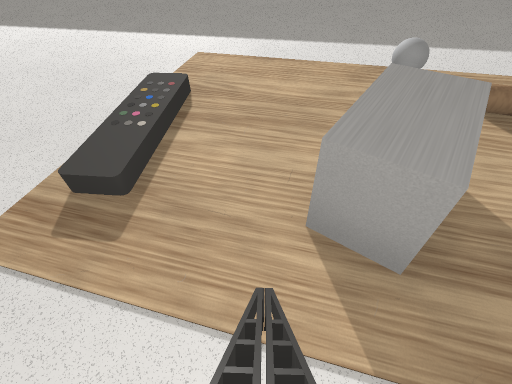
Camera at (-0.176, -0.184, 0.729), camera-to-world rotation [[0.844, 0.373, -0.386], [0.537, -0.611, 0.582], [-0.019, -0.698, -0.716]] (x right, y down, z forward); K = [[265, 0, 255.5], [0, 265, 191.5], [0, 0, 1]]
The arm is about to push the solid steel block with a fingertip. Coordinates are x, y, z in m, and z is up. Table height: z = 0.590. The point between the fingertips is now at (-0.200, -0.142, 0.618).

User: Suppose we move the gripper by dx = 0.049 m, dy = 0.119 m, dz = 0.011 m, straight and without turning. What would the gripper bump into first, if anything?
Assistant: The solid steel block

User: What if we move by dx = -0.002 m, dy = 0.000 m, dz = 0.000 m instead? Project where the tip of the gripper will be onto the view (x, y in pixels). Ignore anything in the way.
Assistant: (261, 292)

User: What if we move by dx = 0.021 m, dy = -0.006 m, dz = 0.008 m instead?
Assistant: (304, 328)

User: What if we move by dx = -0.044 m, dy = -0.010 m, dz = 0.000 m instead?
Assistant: (173, 262)

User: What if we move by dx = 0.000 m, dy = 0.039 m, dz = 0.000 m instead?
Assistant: (302, 230)
